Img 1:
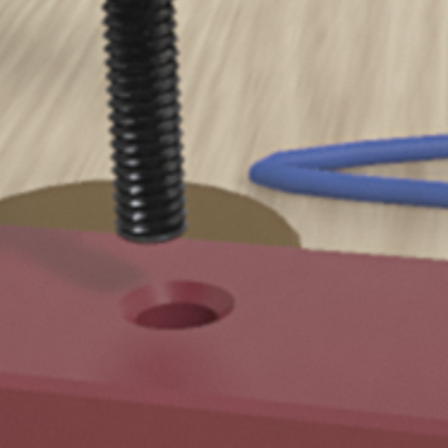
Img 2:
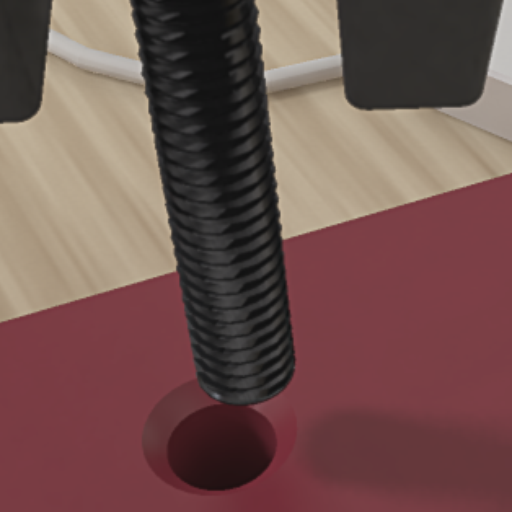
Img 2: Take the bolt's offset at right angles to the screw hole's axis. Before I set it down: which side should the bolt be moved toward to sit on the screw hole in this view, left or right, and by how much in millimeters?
Left, 3 millimeters
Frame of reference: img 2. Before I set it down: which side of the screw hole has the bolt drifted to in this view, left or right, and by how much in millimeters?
Right, 3 millimeters
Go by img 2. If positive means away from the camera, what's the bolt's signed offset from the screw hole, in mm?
-1 mm
